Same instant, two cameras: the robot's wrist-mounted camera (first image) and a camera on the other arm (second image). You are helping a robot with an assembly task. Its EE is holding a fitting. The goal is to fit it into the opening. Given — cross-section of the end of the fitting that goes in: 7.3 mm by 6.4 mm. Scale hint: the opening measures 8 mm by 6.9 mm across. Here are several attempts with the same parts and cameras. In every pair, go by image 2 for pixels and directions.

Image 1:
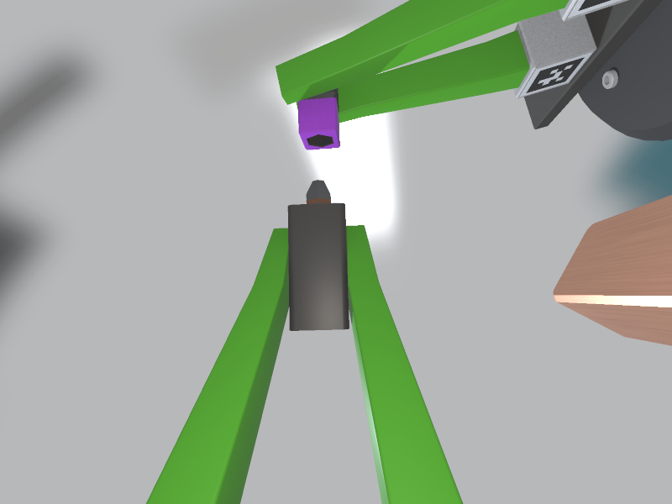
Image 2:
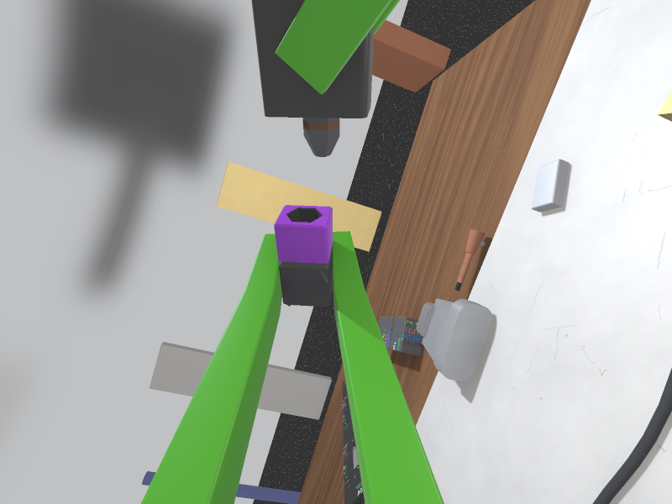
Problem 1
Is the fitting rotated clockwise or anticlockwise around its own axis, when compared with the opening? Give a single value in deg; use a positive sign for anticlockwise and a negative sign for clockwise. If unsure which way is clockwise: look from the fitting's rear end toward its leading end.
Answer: -3

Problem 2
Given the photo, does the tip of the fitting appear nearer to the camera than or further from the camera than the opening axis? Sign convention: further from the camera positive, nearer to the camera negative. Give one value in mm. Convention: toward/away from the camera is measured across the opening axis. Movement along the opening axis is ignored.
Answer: 0

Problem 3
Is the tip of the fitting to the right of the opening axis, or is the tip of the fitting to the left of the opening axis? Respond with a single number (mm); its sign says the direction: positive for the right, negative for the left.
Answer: 4

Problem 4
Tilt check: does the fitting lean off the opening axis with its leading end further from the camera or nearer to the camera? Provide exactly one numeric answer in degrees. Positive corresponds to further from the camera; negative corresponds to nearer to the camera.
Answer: 0
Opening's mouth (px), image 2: (304, 214)
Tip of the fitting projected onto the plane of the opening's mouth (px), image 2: (324, 214)

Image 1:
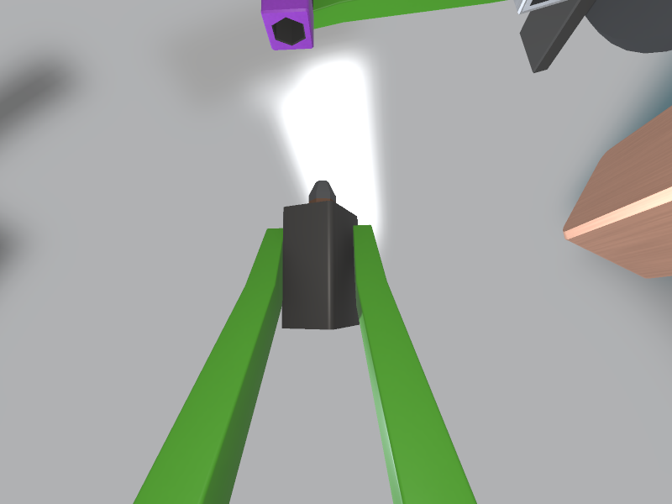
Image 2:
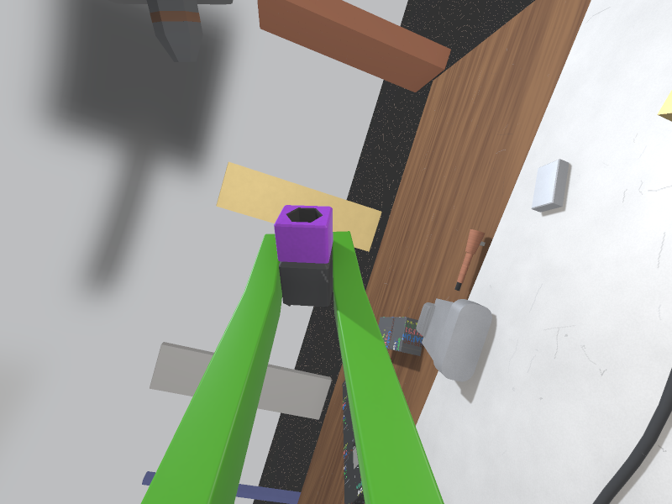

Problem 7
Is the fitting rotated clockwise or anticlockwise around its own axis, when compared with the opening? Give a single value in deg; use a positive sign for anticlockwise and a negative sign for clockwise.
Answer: 22

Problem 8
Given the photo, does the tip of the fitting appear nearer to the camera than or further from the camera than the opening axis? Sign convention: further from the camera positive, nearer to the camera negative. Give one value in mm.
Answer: 0

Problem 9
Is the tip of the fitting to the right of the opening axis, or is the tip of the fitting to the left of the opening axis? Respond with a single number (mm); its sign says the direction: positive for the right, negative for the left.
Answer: -19

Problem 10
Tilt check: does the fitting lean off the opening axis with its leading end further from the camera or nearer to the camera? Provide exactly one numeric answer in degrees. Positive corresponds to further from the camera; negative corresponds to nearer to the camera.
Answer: -1
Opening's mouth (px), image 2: (304, 214)
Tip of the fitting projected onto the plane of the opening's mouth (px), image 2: (219, 224)

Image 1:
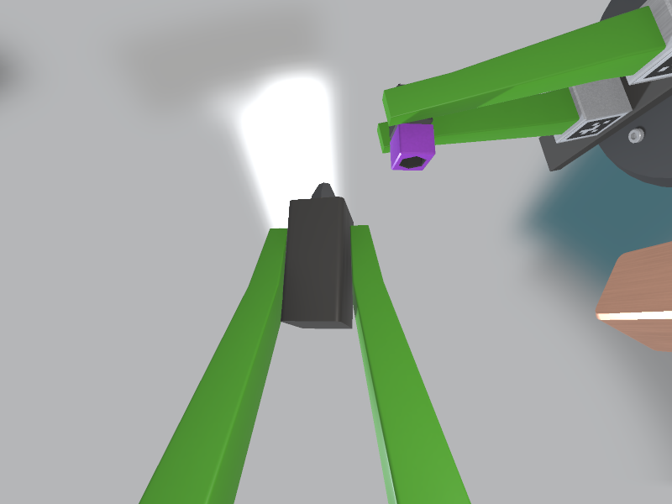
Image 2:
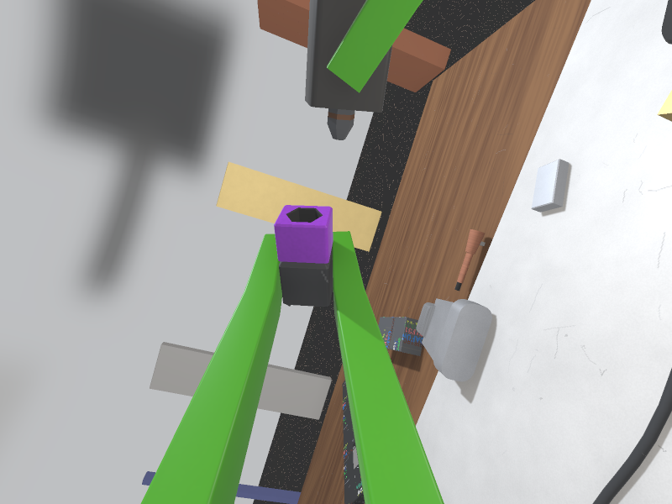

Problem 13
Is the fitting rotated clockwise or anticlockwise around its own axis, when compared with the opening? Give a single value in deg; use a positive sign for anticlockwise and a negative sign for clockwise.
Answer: 16

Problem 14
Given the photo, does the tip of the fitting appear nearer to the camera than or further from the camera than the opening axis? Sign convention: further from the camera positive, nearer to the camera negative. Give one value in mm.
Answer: 27

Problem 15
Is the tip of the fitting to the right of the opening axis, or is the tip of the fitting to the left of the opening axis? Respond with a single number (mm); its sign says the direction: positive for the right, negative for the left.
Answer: 9

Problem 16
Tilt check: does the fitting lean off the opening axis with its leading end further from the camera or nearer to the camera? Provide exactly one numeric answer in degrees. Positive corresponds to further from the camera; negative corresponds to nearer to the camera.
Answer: -2
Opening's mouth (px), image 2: (304, 214)
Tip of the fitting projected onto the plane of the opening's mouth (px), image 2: (339, 174)

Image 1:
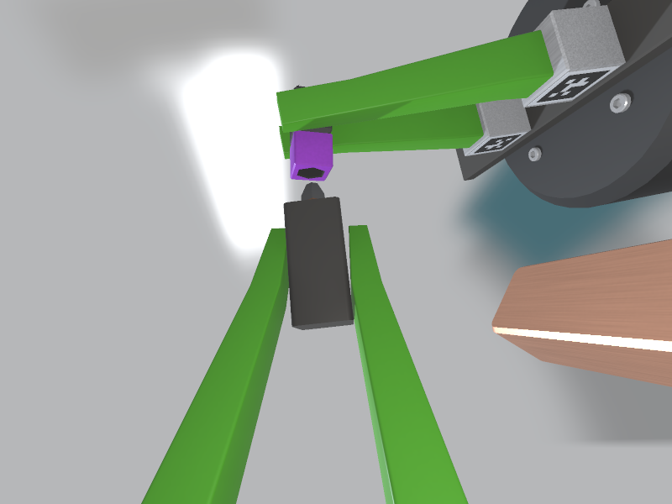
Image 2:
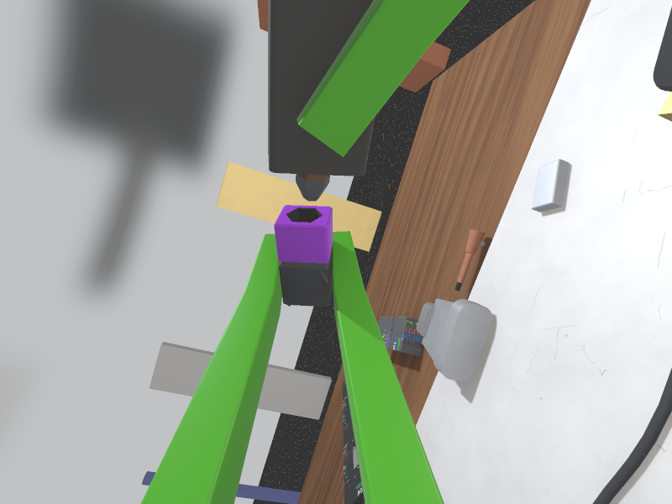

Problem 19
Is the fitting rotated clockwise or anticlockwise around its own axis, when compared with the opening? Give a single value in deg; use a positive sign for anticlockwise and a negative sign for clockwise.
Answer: 16

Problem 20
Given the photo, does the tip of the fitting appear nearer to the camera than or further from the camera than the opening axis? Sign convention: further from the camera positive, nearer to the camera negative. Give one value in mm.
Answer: 0

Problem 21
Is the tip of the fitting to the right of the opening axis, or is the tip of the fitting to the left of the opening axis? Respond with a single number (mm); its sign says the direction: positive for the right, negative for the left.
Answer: 2

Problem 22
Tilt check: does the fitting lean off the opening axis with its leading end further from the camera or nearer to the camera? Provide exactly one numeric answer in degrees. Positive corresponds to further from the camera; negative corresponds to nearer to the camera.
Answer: 4
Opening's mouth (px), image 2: (304, 214)
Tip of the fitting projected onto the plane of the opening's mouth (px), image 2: (312, 215)

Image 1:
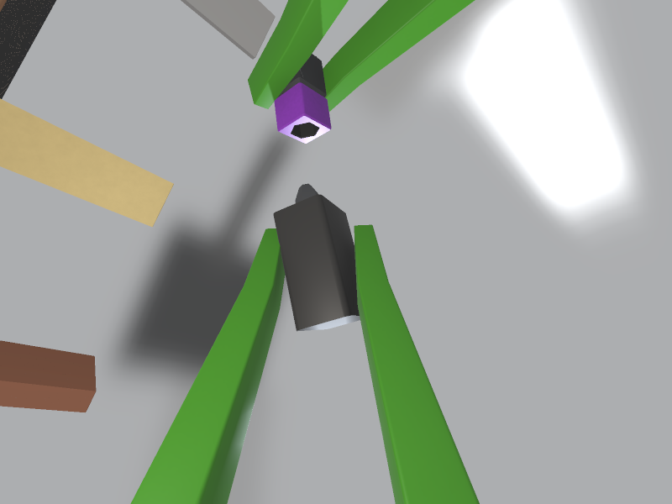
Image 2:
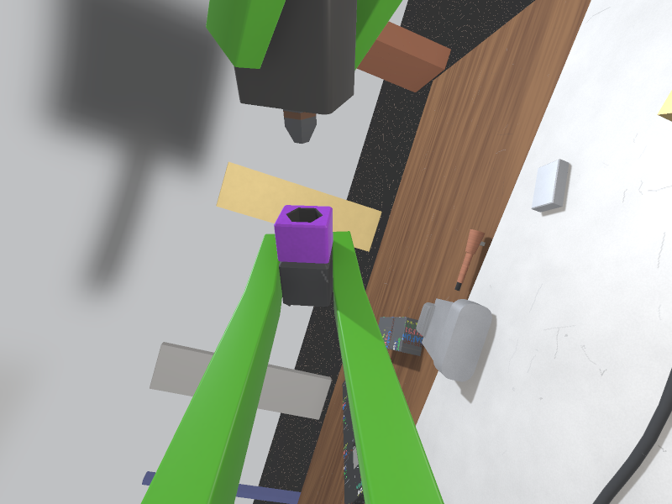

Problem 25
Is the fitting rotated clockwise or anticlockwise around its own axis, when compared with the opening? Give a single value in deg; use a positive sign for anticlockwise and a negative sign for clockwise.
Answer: -16

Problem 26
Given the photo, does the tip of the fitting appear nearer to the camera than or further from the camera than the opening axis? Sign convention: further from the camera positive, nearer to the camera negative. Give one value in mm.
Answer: 3

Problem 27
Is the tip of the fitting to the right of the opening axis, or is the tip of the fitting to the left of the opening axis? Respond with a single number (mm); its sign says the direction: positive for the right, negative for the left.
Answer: 0

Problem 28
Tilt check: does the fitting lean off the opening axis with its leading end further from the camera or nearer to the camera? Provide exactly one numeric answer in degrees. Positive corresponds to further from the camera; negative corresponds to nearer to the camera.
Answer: 8
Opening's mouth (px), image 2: (304, 214)
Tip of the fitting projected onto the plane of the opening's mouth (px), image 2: (305, 209)
